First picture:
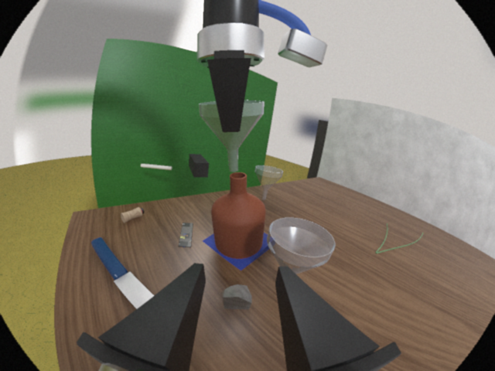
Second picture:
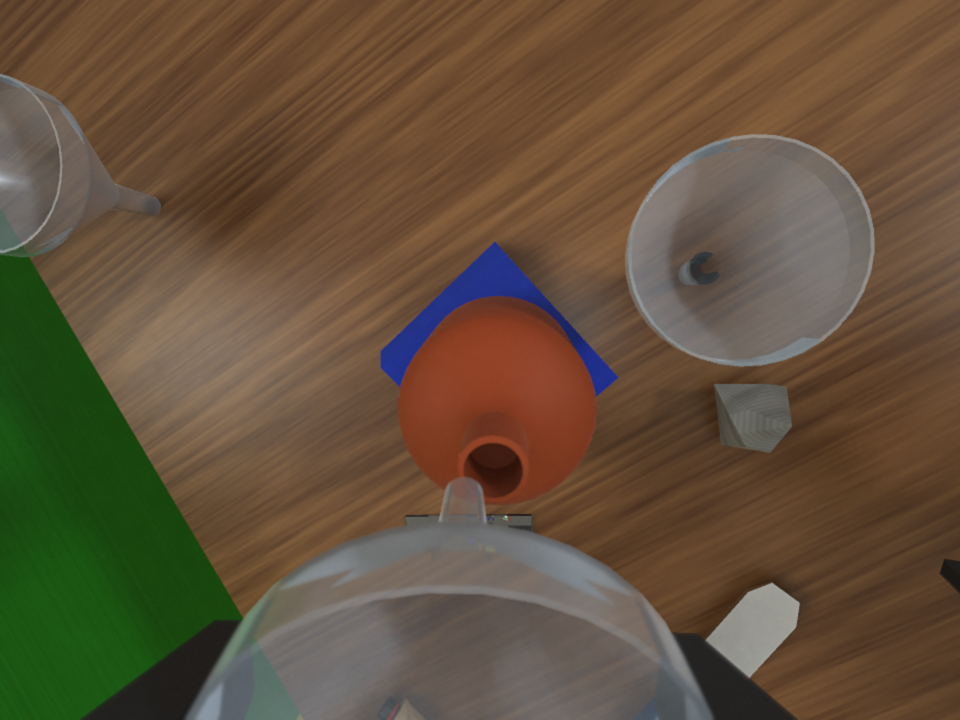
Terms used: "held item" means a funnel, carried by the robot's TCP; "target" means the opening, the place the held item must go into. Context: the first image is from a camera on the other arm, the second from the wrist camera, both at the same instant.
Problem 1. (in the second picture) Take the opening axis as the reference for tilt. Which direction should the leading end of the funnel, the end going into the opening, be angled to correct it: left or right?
right
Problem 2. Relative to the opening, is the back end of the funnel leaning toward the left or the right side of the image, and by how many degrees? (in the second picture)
Toward the right side, 3 degrees
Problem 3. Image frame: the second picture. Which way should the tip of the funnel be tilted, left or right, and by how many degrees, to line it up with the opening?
Right, 3 degrees
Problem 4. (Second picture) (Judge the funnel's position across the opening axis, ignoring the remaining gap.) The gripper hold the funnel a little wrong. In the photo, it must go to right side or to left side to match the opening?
Right side
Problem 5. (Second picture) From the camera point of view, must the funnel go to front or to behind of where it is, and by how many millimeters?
To front, 5 mm
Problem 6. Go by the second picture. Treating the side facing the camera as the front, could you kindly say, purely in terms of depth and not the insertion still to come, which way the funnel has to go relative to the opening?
Toward the front
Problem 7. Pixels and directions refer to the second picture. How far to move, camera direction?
5 mm toward the camera.
